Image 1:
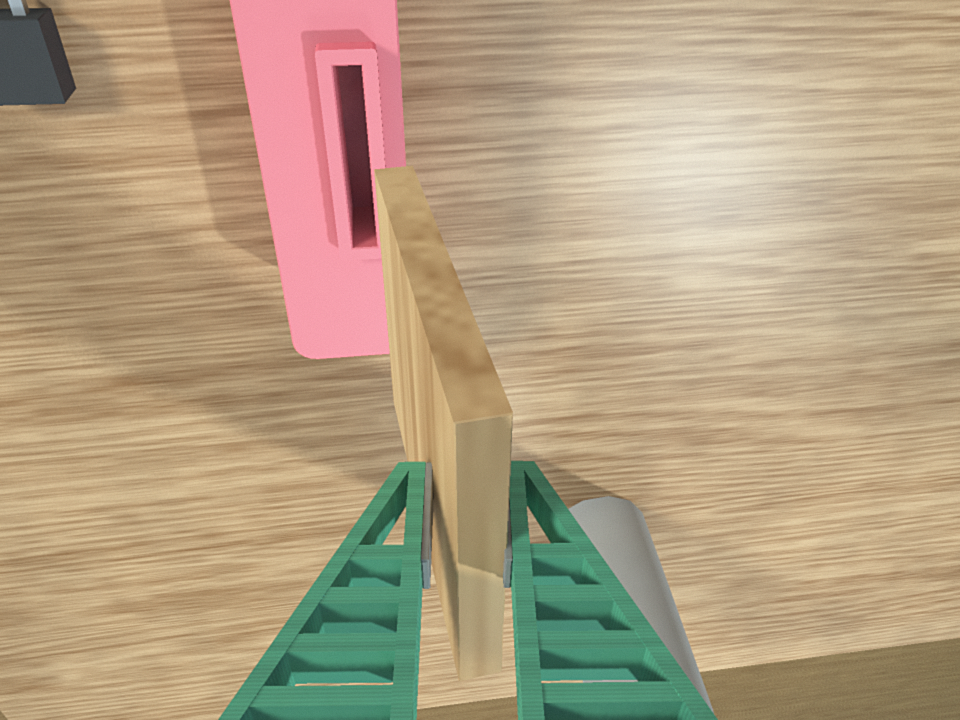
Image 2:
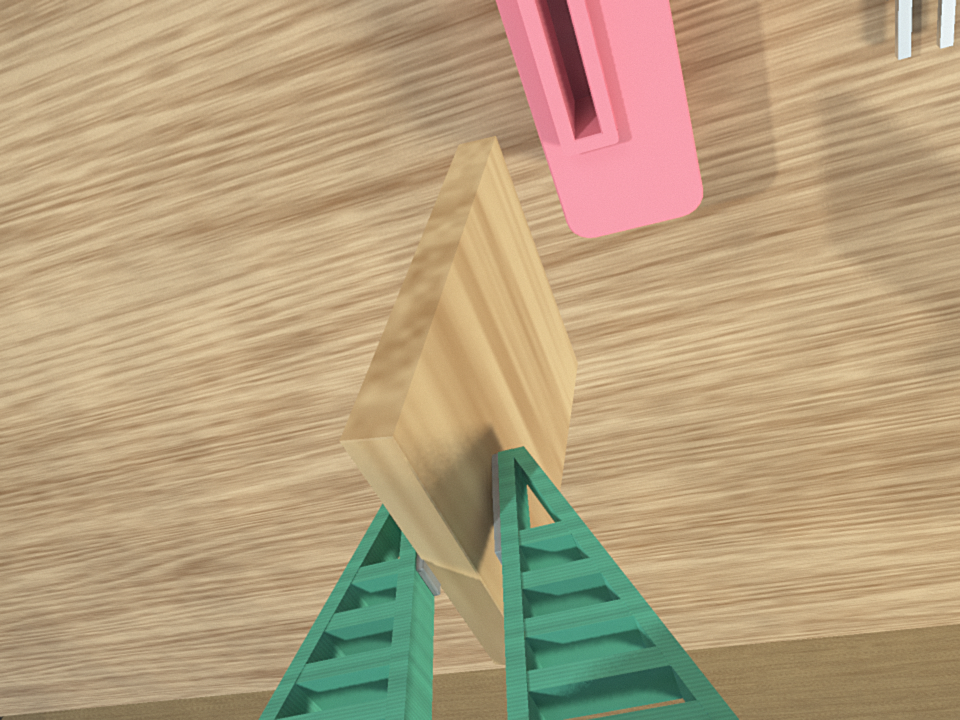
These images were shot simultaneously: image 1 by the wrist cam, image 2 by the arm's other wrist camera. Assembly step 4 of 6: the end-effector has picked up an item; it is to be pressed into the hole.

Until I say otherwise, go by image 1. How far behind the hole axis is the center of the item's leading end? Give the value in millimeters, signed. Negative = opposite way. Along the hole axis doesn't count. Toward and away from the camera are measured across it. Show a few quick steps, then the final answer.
Image 1: leading end at (402, 296), hole at (356, 164)
Image 2: leading end at (524, 264), hole at (561, 41)
Let g be the gap along the axis, d the offset away from image 1's camera, and s the offset to the right in image 1
s ≈ 9.4 mm
In image 1 it looks 25.7 mm out along the axis: 0.42 g + 0.91 d - 0.04 s = 25.7
In image 2 it looks 40.6 mm out along the axis: 0.34 g - 0.91 d + 0.23 s = 40.6
Solving: g = 84.9 mm, d = -10.5 mm
Answer: -10.5
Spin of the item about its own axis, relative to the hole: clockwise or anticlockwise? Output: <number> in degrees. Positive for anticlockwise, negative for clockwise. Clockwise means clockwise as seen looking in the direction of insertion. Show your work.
Across its leading end, its midline runs from (384, 298) to (419, 293)
Matched to the hole, that would run from (384, 298) to (419, 293)
So it's rolled about 0°
Answer: 0
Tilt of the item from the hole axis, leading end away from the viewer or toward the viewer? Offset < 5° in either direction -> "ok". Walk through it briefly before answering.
Leading end at (402, 296)
50 mm back along its center line: (453, 473)
If it were straight, that would be at (417, 480)
The difference has a component of 3.4 px toward the viewer
At about 4.44 px/mm, that's 3.4 / 4.44 = 0.8 mm
Its back end leans asin(0.8 / 50) = 1° that way, so its leading end points away from the viewer
Answer: ok
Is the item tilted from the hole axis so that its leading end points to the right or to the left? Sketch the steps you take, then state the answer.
Leading end at (402, 296)
50 mm back along its center line: (453, 473)
If it were straight, that would be at (417, 480)
The difference has a component of 36.4 px to the right
At about 6.51 px/mm, that's 36.4 / 6.51 = 5.6 mm
Its back end leans asin(5.6 / 50) = 6° that way, so its leading end points to the left
Answer: left
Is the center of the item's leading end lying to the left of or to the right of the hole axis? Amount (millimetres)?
9.4 mm right
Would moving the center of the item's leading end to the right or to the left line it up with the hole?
left
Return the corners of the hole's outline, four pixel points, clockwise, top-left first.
(332, 66), (361, 65), (377, 247), (352, 248)
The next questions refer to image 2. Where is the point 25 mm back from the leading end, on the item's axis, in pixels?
(504, 352)
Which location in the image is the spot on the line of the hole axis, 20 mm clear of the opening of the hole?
(561, 71)
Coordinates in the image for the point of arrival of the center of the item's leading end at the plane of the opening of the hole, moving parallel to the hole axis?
(537, 87)
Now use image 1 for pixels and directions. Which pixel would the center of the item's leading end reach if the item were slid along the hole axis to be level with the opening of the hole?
(387, 129)
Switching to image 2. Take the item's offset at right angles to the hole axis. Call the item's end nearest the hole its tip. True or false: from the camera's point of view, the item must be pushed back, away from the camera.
False
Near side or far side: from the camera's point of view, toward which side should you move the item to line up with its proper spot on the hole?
Near side
